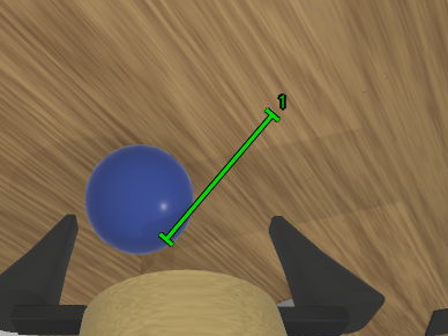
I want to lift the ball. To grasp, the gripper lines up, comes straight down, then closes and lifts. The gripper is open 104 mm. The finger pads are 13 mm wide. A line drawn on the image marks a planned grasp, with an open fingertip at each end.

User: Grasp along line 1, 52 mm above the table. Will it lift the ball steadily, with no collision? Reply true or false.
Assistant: false
